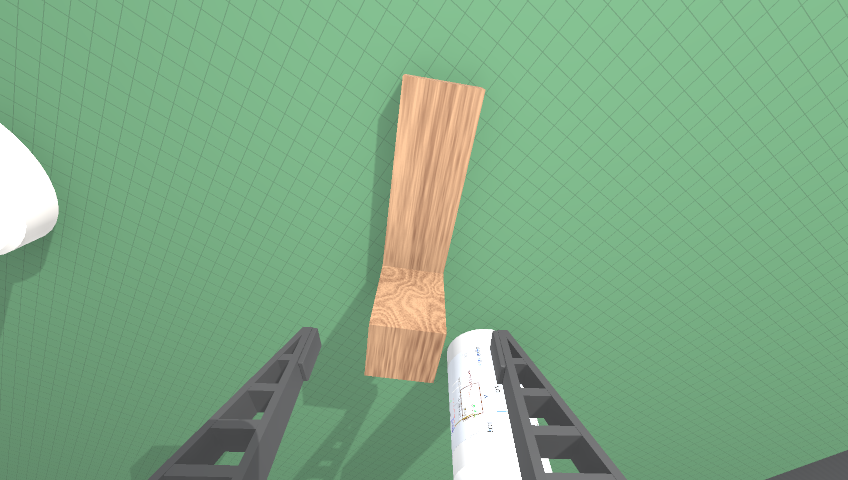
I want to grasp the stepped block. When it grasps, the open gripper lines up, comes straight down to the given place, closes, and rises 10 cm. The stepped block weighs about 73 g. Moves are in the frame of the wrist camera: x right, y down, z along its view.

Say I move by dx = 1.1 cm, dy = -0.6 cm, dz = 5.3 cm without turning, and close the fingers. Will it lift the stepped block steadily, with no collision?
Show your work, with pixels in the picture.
Open fingertips: (365, 299) and (489, 301)
Their height above the table: 1.6 cm
Way in: clear.
The fingers overlap it by 4.3 cm from their tips.
Width at the pads: 3.6 cm
Once gripped, the pads press on it head-on.
Weight: about 73 g
Center of mass: (413, 270), 2.7 cm horizontally from the middle of where it's gripped
The pads can hold that.
Answer: Yes
